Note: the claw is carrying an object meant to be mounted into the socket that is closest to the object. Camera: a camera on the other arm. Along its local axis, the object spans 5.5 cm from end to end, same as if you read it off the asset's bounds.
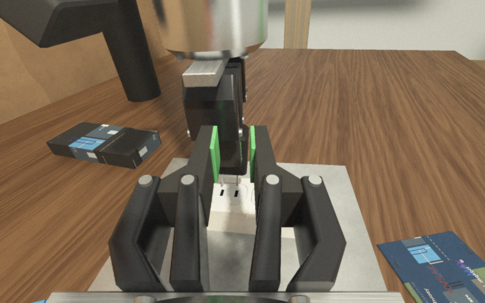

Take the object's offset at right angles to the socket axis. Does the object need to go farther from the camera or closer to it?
Closer to the camera, by 6 mm.
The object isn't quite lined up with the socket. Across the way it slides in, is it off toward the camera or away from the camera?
away
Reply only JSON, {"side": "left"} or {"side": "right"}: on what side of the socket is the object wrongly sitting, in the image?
{"side": "right"}
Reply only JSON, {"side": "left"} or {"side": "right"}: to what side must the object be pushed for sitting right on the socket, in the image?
{"side": "left"}
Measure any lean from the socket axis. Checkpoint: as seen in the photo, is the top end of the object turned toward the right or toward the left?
right
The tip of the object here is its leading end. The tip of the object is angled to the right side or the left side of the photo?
It is angled to the left side.
